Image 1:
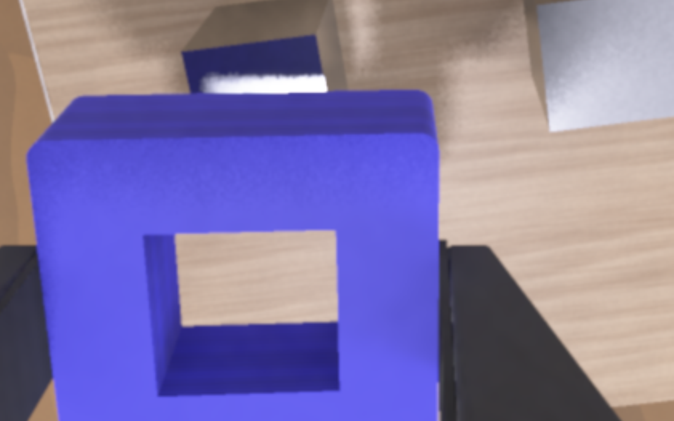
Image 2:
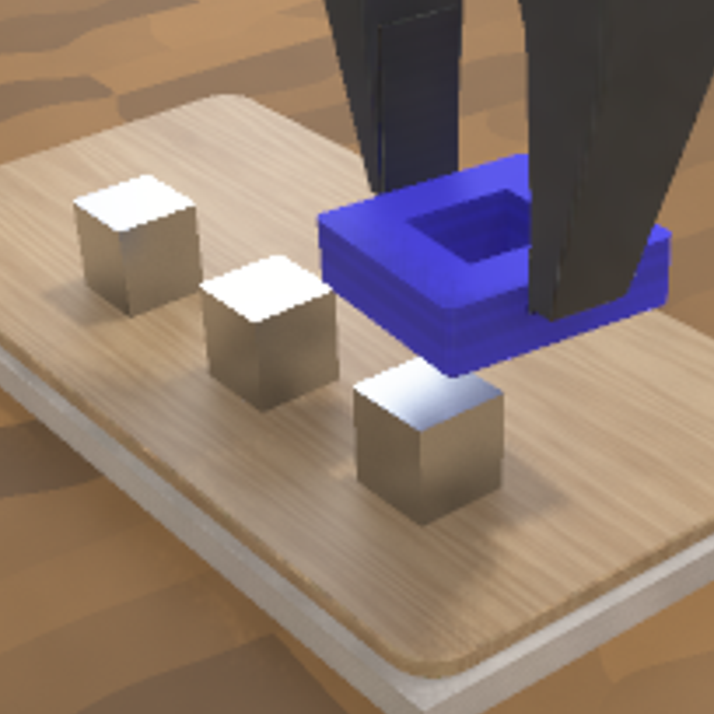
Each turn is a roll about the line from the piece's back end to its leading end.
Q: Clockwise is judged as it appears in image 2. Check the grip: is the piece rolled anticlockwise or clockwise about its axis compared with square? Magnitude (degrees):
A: 0°
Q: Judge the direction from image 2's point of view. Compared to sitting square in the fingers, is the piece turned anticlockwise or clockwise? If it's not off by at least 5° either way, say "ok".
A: ok
